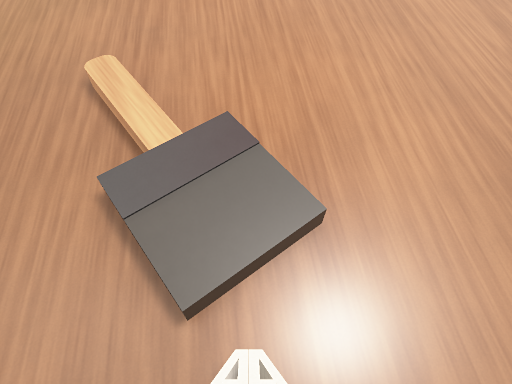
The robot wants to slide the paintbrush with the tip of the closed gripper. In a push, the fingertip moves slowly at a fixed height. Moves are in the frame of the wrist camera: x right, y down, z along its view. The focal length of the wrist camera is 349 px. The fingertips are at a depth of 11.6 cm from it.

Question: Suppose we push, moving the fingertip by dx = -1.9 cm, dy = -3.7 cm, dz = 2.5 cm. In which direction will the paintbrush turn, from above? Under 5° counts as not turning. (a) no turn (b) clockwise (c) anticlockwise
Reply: a
